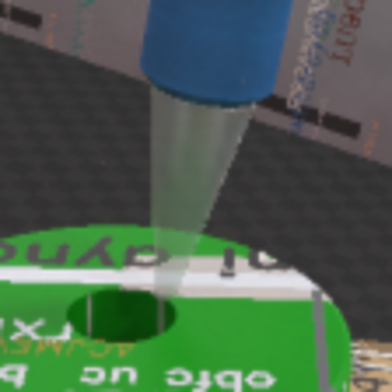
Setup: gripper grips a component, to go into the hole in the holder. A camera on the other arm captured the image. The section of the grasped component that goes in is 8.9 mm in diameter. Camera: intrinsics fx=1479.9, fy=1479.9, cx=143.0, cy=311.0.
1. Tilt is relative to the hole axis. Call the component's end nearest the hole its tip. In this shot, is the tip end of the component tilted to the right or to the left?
It's tilted to the left.

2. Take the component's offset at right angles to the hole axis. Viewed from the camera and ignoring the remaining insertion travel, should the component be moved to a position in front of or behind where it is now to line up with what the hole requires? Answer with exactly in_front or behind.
in_front

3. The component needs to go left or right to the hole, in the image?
Left

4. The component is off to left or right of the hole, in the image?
Right

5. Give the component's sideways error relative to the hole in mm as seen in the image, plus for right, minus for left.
+4 mm
